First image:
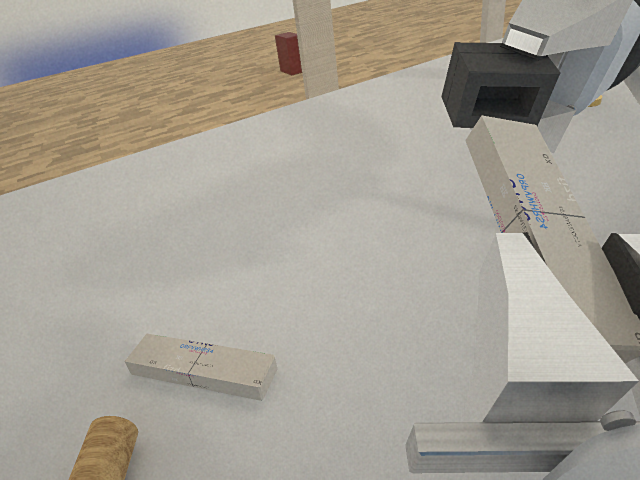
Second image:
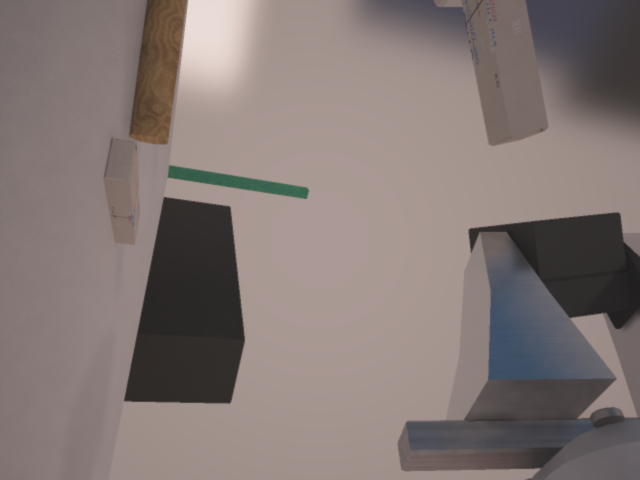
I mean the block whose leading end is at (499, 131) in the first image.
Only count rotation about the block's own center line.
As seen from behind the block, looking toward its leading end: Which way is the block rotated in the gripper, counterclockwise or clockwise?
Clockwise

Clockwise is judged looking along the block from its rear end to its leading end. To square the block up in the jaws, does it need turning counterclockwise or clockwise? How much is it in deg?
Counterclockwise, 12.9°

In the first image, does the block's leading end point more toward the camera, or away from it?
Away

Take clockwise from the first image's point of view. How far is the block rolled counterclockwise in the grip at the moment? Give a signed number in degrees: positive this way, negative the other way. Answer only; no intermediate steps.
-12.9

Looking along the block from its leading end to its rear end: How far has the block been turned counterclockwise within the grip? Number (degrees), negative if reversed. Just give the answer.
12.9
